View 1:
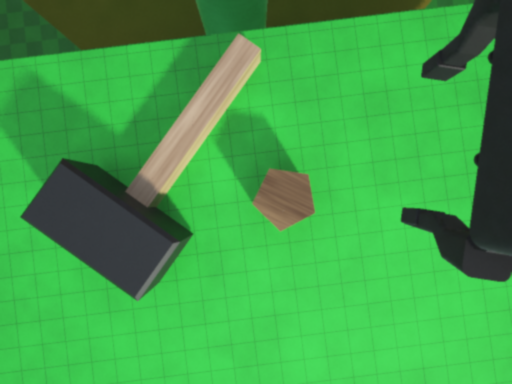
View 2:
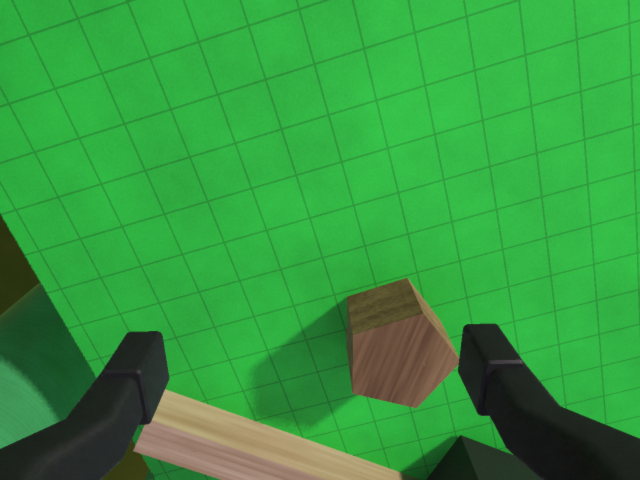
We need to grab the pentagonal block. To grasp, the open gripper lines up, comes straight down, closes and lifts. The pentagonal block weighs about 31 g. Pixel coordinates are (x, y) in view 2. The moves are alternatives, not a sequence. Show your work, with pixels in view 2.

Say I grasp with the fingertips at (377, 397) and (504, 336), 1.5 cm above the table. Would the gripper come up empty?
Way in: clear.
The fingers overlap it by 1.8 cm from their tips.
They only catch its edge, so the first finger pushes it aside.
Answer: Yes

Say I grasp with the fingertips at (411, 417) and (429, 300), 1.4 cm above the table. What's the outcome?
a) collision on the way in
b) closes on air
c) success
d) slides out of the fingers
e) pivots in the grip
Way in: a finger hits the pentagonal block at (427, 320).
Answer: a
